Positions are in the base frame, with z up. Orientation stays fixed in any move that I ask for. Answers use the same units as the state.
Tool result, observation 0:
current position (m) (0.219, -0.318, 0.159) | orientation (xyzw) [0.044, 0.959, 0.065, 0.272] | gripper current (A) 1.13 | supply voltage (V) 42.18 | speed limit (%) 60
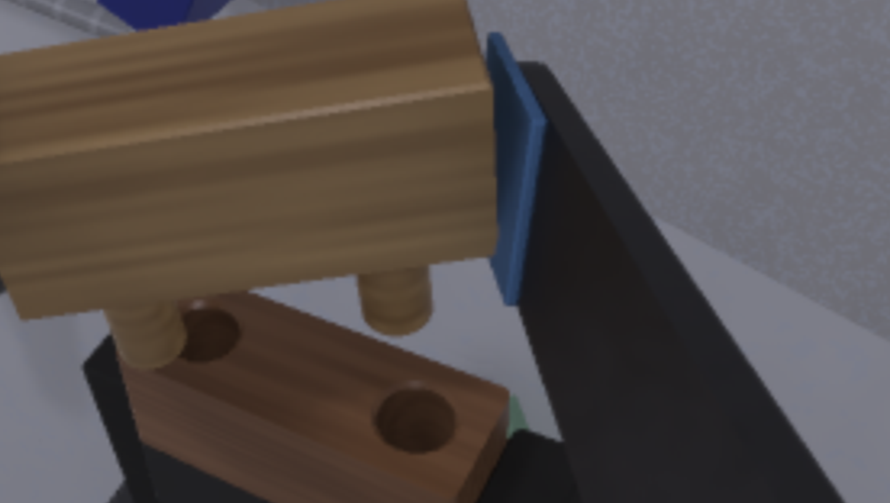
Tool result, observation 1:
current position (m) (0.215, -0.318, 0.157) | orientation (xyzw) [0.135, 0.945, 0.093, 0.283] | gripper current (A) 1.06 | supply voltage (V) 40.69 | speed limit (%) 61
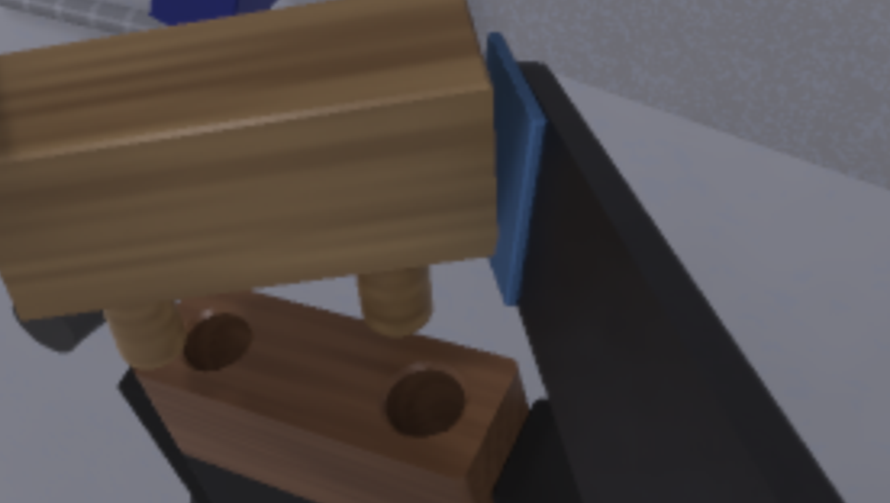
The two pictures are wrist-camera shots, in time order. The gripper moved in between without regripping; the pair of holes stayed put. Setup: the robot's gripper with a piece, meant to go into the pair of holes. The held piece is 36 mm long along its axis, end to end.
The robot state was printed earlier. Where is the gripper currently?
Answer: (0.215, -0.318, 0.157)
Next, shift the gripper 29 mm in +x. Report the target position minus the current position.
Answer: (0.029, 0.000, 0.000)
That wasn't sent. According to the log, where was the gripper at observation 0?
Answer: (0.219, -0.318, 0.159)
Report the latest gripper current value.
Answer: 1.06 A
